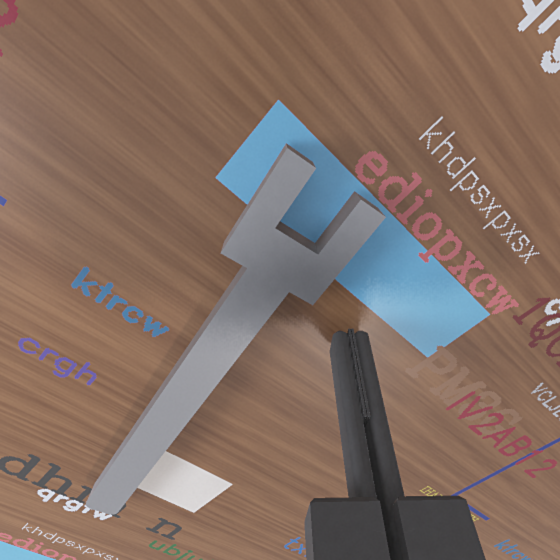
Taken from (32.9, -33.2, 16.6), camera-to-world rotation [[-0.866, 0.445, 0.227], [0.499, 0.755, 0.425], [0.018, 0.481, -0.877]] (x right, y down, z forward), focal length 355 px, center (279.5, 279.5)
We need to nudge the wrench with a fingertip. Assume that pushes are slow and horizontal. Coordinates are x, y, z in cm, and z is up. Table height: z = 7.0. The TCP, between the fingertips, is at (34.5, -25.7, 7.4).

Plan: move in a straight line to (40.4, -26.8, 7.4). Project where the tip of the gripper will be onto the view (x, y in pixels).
(181, 386)

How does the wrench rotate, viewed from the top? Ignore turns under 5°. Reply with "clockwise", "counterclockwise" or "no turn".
no turn
